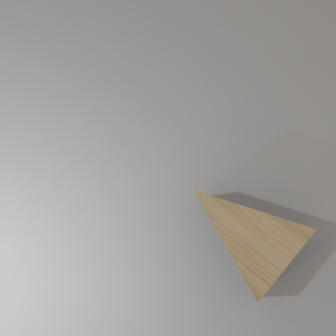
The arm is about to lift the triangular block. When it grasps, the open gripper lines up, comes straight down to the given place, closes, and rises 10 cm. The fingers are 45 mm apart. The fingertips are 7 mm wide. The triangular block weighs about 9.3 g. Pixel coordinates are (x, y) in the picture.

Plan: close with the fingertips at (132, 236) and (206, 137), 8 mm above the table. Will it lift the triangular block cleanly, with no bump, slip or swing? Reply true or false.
false
